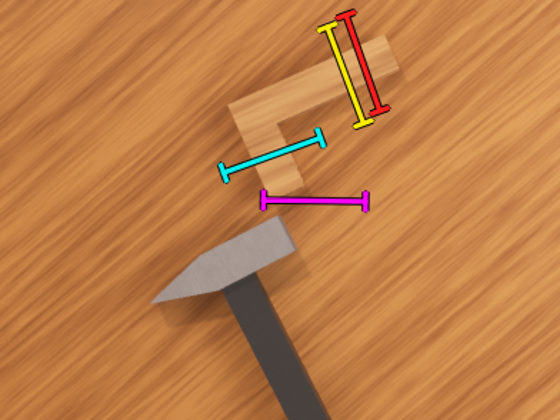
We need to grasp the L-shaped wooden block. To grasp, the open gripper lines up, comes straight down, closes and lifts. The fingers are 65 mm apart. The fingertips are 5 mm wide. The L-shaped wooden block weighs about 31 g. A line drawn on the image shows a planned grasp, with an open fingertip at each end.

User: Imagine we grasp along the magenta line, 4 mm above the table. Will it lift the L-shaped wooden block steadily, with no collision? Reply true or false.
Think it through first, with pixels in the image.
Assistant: Open fingertips: [263, 200] and [365, 201]
Way in: clear.
The fingers overlap it by 11 mm from their tips.
They only catch its edge, so the first finger pushes it aside.
Answer: false
